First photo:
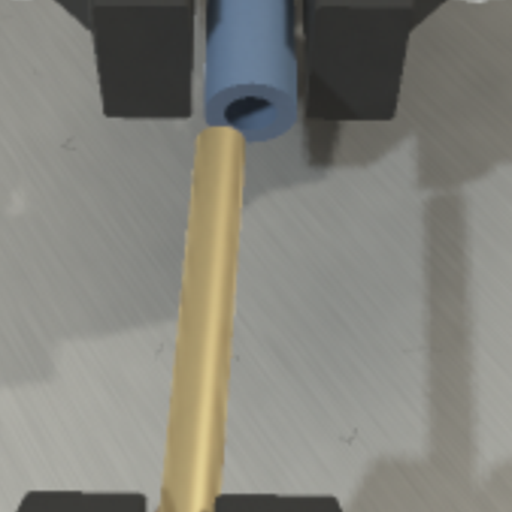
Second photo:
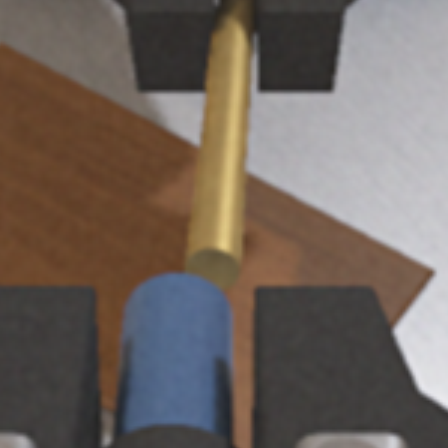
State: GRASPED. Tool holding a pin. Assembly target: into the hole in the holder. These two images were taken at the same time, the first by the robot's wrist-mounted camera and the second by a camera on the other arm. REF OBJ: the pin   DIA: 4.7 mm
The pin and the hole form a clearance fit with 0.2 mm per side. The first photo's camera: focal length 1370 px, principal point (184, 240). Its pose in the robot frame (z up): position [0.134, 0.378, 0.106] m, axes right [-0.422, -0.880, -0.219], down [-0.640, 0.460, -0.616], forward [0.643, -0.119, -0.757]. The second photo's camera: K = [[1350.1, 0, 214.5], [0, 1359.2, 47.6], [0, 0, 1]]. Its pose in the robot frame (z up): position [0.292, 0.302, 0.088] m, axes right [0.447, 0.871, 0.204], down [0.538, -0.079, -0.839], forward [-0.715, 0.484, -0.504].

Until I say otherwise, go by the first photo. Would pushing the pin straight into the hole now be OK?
Not yet. Tilt the pin's rear end 3° to the right and 3° away from the viewer, pivoting on its leading end. Shift the pin 3 mm to the right and 1 mm away from the viewer. Then push it straight in.
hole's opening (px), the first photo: (250, 113)
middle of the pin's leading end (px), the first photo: (221, 142)
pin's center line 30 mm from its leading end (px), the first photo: (196, 423)
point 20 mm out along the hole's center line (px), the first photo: (251, 290)
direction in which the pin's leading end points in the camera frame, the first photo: [0.08, -0.80, 0.60]
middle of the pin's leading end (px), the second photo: (212, 270)
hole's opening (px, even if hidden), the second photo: (178, 318)
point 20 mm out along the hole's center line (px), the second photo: (183, 188)
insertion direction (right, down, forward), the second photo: [0.00, 0.44, -0.90]
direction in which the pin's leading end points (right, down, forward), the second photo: [-0.05, 0.49, -0.87]
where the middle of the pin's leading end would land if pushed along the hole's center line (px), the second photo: (212, 304)
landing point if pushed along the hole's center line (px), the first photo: (221, 104)
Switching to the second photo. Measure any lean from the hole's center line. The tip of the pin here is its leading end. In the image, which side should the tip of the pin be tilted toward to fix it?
Right
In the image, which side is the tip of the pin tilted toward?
Left
